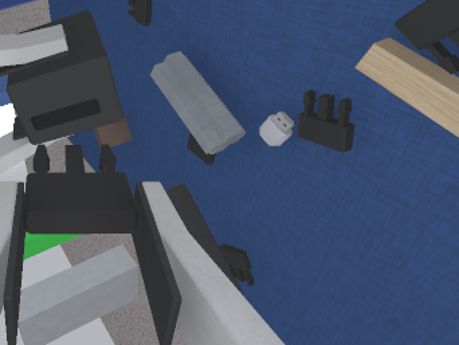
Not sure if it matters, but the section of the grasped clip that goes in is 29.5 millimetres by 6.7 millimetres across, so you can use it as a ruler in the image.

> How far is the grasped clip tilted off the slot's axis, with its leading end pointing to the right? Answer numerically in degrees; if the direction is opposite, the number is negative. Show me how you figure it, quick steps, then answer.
Leading end at (72, 151)
30 mm back along its center line: (79, 210)
If it were straight, that would be at (80, 213)
The difference has a component of 1.2 px to the left
At about 3.26 px/mm, that's 1.2 / 3.26 = 0.4 mm
Its rear end leans asin(0.4 / 30) = 1° that way, so its leading end points to the right
Final answer: +1
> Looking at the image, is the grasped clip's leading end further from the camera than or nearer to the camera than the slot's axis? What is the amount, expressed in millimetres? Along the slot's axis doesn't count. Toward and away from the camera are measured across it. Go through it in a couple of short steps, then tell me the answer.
Leading end at (72, 151), slot at (65, 115)
Gap along the axis ≈ 28.1 mm
Pushed straight in, it lands at (67, 111)
Its miss has a component of 3.6 px nearer to the camera
Scale that way ≈ 1.9 px/mm
Offset = 3.6 / 1.9 = 1.9 mm
Final answer: nearer, 1.9 mm
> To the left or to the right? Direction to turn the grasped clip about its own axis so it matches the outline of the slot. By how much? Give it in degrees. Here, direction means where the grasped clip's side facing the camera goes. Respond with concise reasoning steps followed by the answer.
Across its leading end, its midline runs from (37, 151) to (108, 151)
Matched to the slot, that would run from (39, 160) to (107, 142)
So it's rolled about 18° to the right
Final answer: left, 18°
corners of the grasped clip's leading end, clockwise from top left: (37, 144), (109, 144), (107, 158), (37, 159)
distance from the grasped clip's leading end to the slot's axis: 2.2 mm
